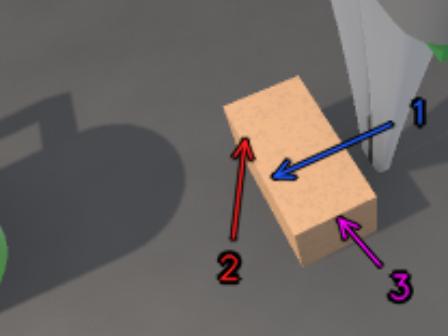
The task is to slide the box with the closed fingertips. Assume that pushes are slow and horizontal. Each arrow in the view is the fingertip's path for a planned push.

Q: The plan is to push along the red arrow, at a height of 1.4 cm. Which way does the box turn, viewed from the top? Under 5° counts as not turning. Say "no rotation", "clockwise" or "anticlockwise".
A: clockwise

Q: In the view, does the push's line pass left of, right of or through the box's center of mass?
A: Left of it

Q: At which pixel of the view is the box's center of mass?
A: (300, 169)

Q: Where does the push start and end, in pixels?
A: From (233, 238) to (245, 140)
